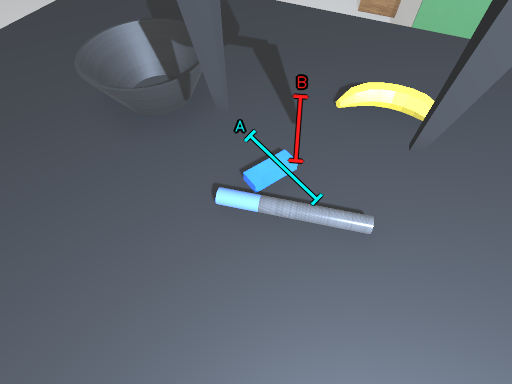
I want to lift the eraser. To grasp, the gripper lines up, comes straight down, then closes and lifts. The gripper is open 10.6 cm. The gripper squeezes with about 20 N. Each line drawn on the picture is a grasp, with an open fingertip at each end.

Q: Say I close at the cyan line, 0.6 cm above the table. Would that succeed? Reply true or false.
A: true

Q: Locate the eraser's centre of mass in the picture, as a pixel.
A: (270, 170)
